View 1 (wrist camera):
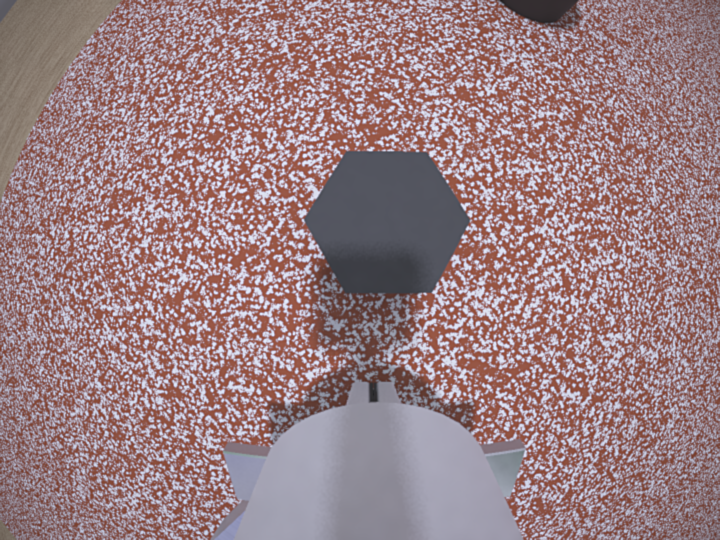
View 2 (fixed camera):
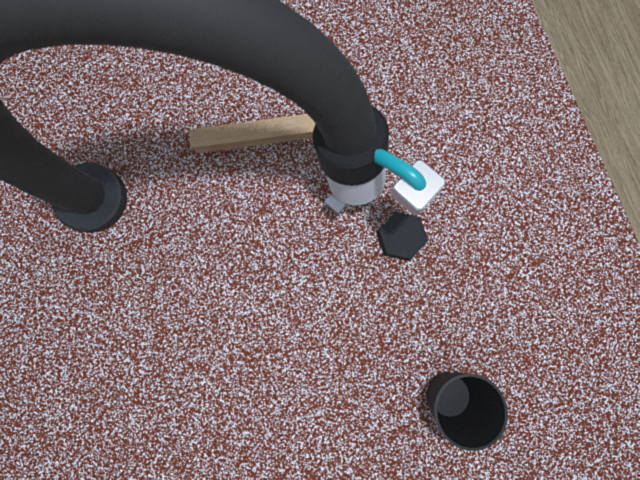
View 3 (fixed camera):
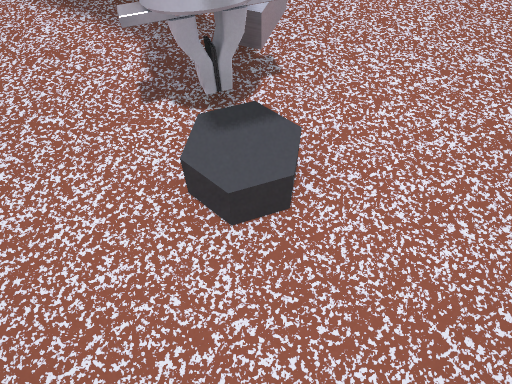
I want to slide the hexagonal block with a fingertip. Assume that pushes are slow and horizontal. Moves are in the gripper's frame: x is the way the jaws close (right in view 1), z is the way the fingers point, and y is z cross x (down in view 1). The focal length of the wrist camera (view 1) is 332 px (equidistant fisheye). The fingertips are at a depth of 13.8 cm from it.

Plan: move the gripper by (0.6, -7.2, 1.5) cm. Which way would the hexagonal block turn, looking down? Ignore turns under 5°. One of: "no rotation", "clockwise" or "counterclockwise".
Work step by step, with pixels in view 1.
The push goes from (372, 402) to (385, 235).
In view 1, it goes mostly up.
The center of mass is at (386, 226).
The push's line passes through the center of mass.
Pushing up, through the center of mass, slides it with almost no turn.
Answer: no rotation

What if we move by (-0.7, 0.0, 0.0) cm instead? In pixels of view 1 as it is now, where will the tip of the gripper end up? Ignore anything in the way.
(357, 401)

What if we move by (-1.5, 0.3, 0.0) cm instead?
(339, 407)
